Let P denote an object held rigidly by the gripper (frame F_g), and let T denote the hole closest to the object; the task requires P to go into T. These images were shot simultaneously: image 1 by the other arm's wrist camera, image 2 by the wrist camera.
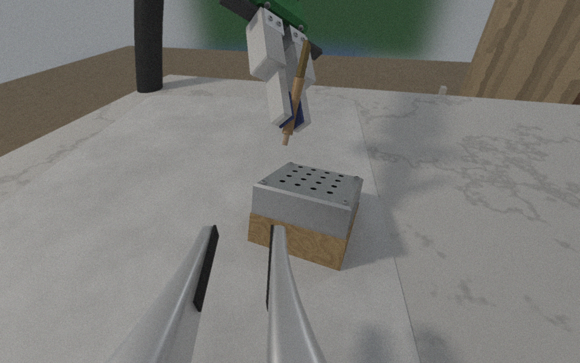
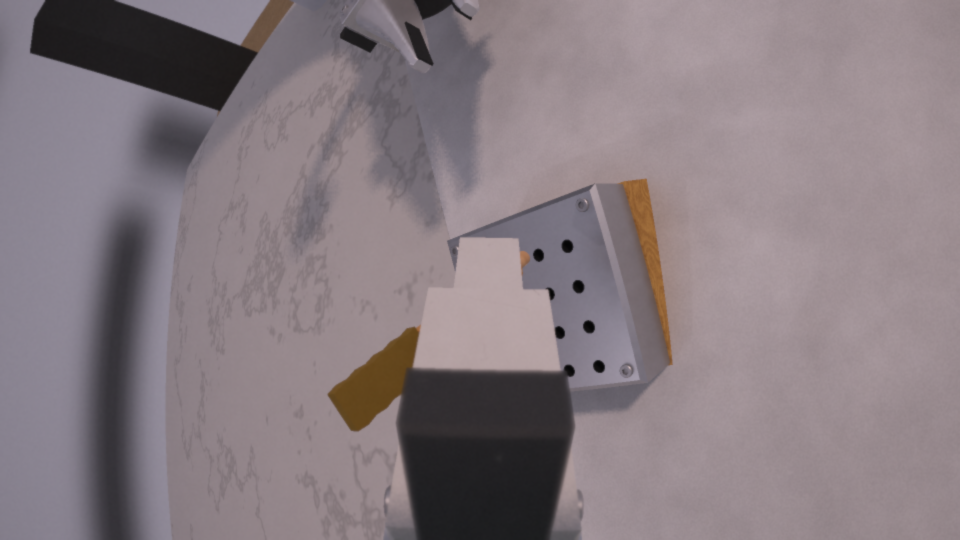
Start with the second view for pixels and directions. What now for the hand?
Tilt the object's tail end 18 degrees toward the top of the picture, pivoting on its leading end. Shift the object 1 mm toward the top of the picture and 1 mm further from the camera. Then guide it straight in.

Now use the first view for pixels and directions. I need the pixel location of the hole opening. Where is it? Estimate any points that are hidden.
(282, 181)

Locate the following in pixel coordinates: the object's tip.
(284, 145)

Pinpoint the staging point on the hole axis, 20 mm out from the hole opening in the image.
(285, 155)

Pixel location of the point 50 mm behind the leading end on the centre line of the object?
(300, 74)

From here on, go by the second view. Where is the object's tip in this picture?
(524, 257)

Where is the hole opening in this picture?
(567, 246)

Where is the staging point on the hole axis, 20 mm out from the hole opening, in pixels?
(533, 252)

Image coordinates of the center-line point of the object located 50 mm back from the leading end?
(412, 353)

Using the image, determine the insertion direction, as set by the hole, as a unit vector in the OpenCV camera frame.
[0.65, -0.14, 0.75]

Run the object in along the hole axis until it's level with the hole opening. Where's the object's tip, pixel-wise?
(571, 247)

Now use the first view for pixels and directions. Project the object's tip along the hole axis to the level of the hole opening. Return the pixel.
(281, 180)

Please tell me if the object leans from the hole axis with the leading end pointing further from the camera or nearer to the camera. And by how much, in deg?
Nearer, 17 degrees

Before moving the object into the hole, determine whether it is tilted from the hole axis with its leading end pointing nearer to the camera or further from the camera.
Nearer
